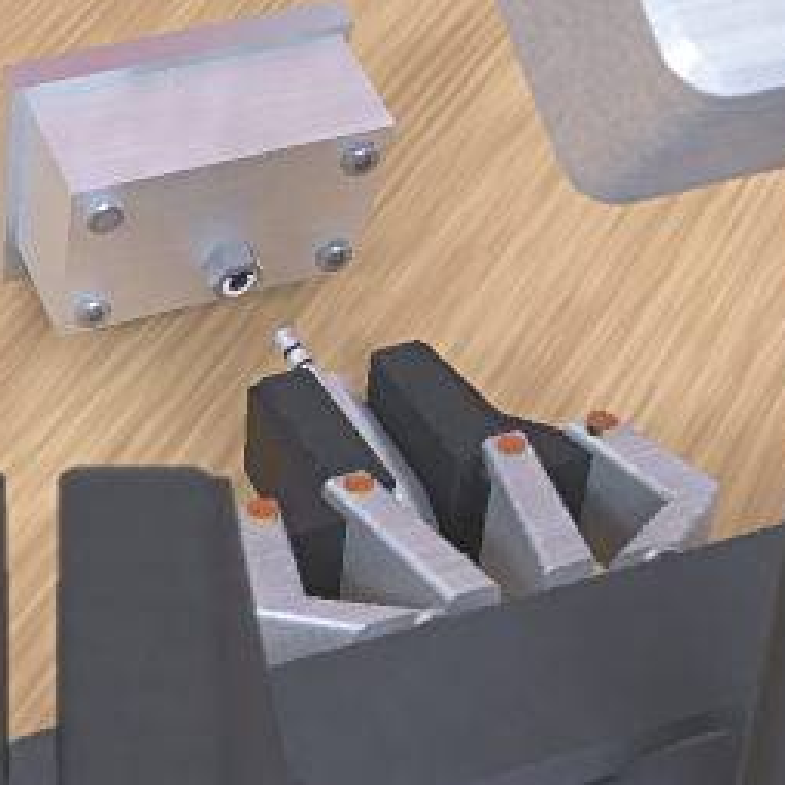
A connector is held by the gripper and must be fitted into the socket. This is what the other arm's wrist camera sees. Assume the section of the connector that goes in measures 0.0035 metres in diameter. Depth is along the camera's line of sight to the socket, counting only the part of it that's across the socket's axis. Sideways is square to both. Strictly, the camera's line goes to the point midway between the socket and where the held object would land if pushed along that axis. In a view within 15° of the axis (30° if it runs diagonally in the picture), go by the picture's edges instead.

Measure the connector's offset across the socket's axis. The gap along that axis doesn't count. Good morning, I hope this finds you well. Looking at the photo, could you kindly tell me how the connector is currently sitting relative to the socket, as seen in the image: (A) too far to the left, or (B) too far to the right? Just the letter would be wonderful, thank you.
B
